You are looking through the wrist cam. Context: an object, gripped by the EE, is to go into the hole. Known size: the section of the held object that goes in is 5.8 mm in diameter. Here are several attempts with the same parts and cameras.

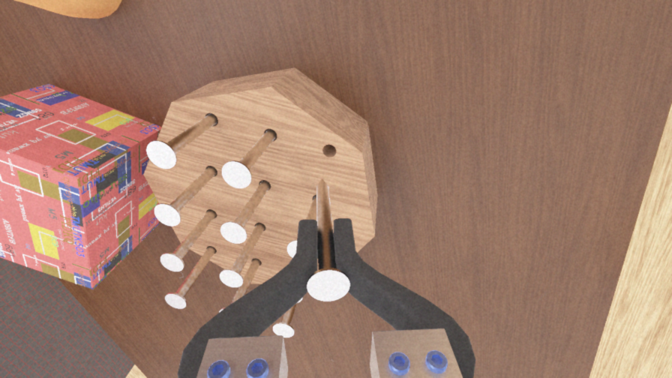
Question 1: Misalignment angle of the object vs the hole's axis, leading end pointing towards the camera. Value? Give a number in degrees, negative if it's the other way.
-6
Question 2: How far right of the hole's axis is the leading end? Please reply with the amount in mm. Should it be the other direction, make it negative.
1.6
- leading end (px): (321, 179)
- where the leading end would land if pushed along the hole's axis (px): (329, 158)
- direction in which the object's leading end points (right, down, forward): [-0.07, -0.50, 0.87]
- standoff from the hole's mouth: 23.4 mm

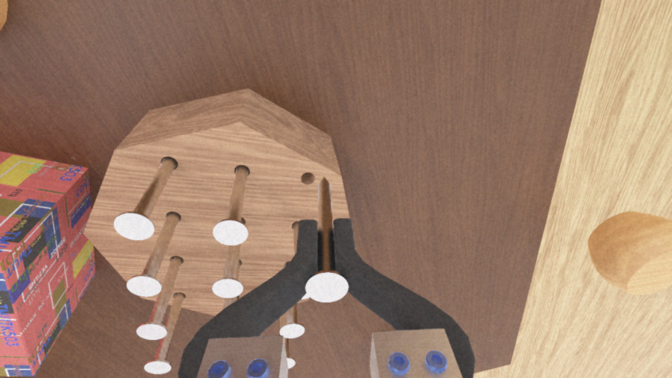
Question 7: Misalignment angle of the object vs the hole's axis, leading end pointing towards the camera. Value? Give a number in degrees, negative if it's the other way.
-5
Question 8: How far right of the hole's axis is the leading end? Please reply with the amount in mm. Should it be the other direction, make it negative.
8.1
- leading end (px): (324, 177)
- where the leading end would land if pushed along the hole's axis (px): (321, 165)
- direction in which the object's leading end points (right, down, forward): [-0.04, -0.52, 0.85]
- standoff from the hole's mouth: 10.8 mm

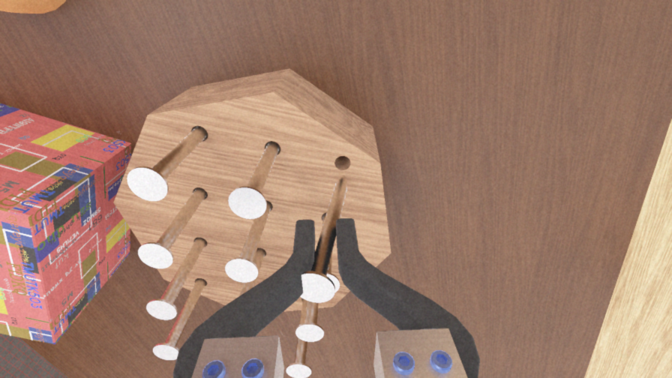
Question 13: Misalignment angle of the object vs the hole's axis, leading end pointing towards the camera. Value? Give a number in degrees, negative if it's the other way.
1
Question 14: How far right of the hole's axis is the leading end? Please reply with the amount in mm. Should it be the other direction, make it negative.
0.7
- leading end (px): (344, 175)
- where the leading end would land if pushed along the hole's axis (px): (344, 175)
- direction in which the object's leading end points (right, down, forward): [0.15, -0.54, 0.83]
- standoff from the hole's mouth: 0.2 mm

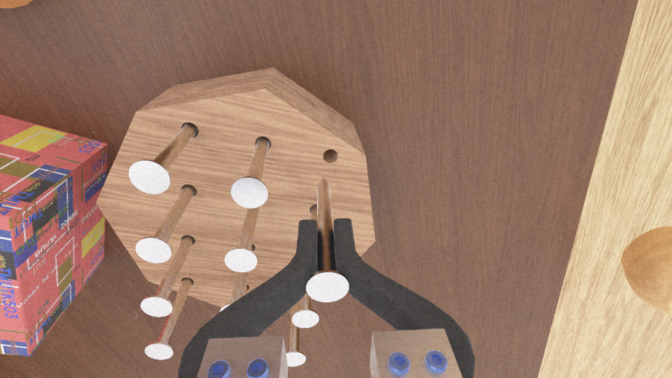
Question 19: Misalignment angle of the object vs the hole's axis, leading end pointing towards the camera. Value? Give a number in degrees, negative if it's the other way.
0
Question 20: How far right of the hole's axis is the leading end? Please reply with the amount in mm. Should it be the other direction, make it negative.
-4.9
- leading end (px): (323, 177)
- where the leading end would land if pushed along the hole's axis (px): (322, 168)
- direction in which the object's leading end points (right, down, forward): [-0.05, -0.52, 0.85]
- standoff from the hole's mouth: 9.1 mm

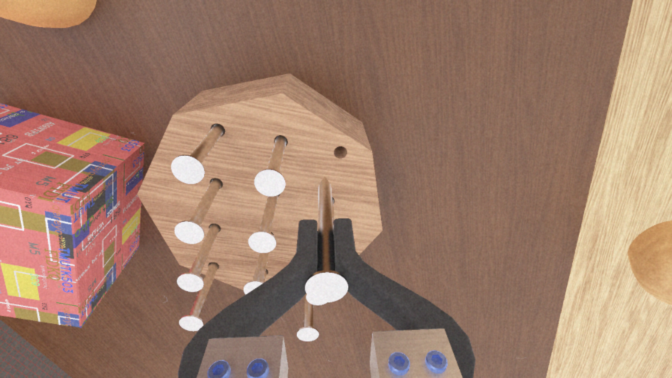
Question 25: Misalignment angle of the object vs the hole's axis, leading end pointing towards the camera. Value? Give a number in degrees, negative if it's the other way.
0
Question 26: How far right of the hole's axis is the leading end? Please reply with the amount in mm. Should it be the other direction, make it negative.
-9.1
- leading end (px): (324, 177)
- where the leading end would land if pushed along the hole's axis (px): (324, 153)
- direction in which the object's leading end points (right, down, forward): [-0.04, -0.52, 0.85]
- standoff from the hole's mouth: 27.1 mm

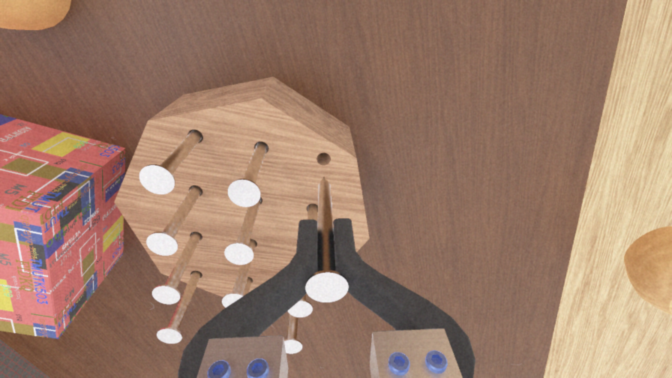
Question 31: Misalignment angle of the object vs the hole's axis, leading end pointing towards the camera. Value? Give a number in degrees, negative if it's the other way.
0
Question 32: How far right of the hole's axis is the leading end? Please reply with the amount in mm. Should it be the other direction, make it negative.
0.0
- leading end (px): (324, 177)
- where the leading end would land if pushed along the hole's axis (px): (323, 159)
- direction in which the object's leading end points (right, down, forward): [-0.04, -0.52, 0.85]
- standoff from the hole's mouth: 20.1 mm

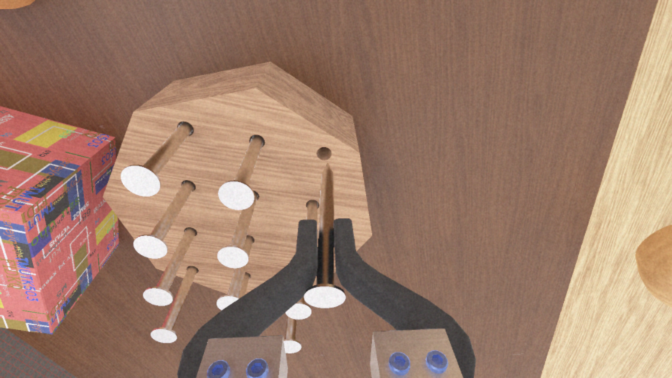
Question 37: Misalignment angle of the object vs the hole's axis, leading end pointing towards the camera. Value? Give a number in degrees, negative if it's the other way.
7
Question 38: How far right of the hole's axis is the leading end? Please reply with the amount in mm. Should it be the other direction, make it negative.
1.7
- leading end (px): (327, 163)
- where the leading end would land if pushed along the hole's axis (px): (327, 152)
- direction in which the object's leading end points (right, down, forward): [0.00, -0.67, 0.74]
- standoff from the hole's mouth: 11.0 mm

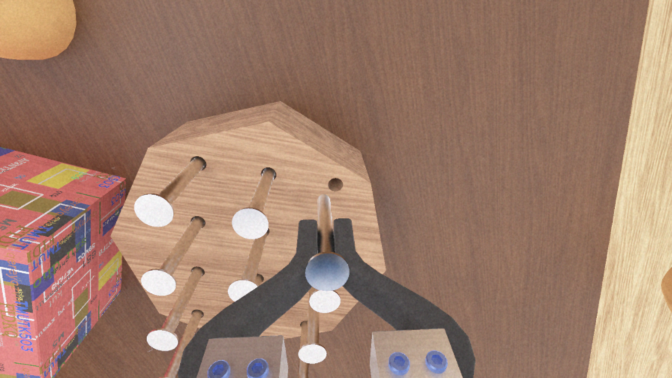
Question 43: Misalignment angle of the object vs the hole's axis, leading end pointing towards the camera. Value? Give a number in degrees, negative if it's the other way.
-7
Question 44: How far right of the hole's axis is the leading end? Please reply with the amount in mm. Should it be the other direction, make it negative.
-6.2
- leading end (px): (323, 194)
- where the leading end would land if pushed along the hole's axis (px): (323, 191)
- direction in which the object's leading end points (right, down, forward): [-0.05, -0.32, 0.95]
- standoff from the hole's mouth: 2.9 mm
